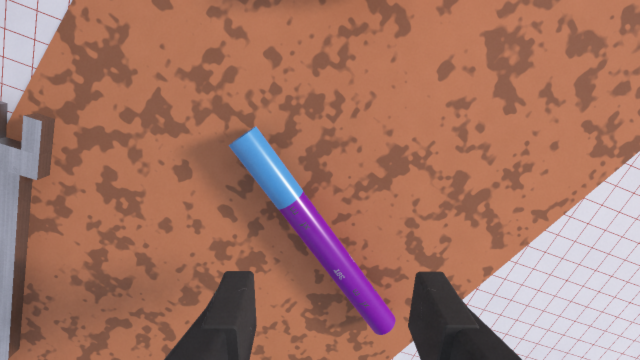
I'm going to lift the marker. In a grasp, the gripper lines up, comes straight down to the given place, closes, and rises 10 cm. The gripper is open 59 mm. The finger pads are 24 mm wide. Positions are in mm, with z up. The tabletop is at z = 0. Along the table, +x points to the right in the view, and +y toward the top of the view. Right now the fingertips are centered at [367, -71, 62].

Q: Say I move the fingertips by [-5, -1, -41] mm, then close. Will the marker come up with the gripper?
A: No.

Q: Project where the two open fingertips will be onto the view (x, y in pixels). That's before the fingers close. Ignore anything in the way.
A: [259, 244] and [376, 245]

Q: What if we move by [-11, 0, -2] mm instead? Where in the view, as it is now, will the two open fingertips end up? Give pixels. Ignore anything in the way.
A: [228, 297] and [382, 297]

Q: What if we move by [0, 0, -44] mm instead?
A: [270, 240] and [385, 241]

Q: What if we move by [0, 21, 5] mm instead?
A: [248, 260] and [421, 261]

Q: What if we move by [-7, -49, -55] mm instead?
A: [264, 303] and [363, 303]
